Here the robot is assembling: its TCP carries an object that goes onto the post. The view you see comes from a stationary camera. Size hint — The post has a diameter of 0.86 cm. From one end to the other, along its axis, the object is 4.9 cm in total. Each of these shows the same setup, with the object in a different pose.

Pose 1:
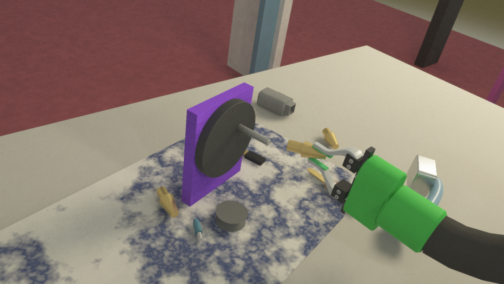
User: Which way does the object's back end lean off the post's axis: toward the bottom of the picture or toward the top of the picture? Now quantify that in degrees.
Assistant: Up, 13°
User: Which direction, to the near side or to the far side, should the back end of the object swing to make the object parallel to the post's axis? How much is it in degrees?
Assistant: Near side, 10°
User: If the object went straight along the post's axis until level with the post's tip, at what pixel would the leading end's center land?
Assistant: (271, 136)
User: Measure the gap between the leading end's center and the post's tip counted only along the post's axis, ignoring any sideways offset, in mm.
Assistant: 25 mm

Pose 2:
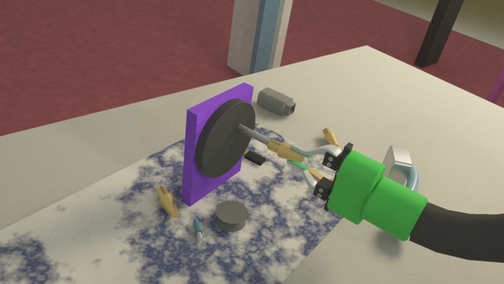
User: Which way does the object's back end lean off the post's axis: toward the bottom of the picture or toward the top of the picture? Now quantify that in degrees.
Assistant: Up, 3°
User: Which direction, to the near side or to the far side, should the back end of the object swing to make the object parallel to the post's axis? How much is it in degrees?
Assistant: Far side, 10°
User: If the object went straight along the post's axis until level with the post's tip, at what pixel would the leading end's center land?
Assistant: (268, 143)
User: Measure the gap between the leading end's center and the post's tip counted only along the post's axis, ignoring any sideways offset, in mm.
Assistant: 4 mm

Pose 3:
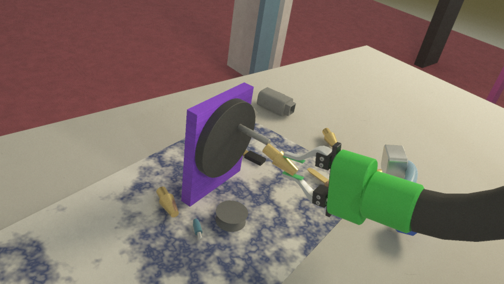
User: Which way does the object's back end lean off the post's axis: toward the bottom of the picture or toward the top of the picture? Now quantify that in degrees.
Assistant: Down, 11°
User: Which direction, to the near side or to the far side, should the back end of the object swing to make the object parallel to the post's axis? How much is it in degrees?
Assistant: Near side, 9°
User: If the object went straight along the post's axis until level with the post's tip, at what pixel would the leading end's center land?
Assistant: (264, 146)
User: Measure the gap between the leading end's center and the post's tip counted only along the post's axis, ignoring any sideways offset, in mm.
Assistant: 2 mm

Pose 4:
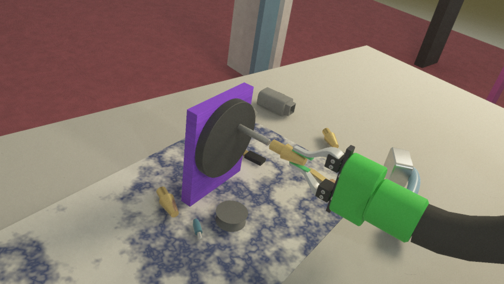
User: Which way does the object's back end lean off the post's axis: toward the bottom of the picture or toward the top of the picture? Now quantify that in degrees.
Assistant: 0°
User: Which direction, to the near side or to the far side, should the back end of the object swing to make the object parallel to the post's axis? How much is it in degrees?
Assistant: 0°
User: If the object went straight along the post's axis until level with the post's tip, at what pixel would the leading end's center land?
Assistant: (269, 142)
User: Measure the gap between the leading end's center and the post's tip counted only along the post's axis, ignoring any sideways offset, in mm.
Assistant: 5 mm

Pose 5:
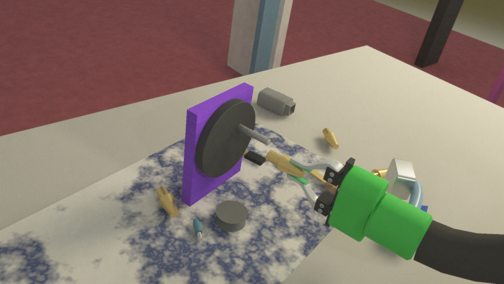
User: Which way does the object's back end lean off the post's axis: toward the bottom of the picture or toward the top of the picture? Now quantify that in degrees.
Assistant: Down, 1°
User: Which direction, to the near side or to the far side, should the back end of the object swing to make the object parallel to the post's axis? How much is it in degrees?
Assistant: 0°
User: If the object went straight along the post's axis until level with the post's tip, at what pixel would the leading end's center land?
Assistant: (259, 149)
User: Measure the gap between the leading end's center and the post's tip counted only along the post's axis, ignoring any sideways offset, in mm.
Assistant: 15 mm

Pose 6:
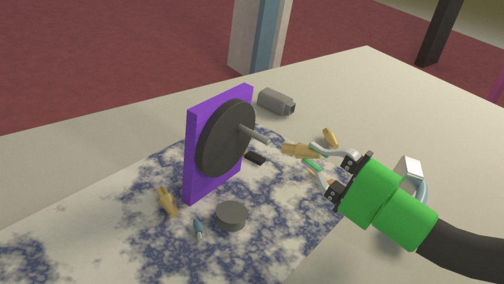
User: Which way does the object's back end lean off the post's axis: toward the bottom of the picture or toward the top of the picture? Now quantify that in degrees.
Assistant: Up, 17°
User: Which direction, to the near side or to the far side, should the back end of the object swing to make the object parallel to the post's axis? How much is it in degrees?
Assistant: 0°
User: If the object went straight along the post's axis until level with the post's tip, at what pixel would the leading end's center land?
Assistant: (270, 141)
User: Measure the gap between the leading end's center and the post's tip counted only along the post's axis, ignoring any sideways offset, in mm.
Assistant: 19 mm

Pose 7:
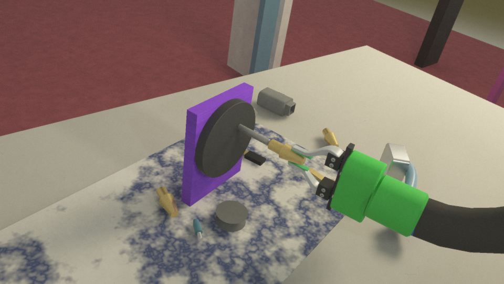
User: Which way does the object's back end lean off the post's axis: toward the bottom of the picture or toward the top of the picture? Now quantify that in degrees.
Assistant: 0°
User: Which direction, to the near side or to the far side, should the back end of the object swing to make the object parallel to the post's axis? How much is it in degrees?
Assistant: 0°
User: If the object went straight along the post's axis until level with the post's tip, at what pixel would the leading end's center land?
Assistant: (268, 142)
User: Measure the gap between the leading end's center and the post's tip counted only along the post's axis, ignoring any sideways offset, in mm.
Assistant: 3 mm

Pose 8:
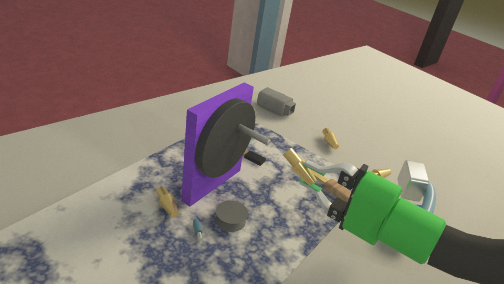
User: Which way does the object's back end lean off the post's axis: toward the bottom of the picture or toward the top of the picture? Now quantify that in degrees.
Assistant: Down, 23°
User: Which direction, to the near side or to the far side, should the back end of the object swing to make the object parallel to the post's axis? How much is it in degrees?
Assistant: Near side, 20°
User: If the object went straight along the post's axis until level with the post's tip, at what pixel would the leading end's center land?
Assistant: (265, 139)
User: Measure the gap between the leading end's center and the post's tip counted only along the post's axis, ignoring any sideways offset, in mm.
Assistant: 32 mm
